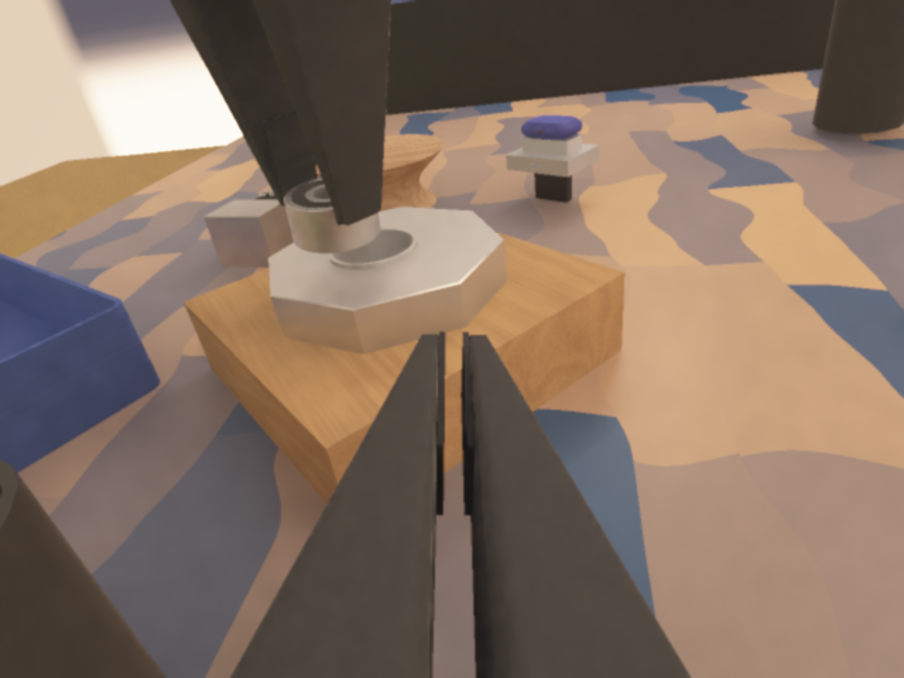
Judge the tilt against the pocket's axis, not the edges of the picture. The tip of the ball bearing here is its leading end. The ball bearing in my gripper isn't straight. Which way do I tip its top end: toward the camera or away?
Away from the camera.

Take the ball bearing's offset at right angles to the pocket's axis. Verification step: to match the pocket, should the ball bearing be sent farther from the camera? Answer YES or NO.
YES

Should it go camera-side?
No.

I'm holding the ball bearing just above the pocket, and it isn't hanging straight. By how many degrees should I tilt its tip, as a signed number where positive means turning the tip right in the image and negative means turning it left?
3°

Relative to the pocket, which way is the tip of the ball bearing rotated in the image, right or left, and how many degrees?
Left, 3 degrees

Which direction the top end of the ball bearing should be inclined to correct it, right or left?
It should be inclined to the left.

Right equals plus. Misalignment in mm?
-12.4 mm
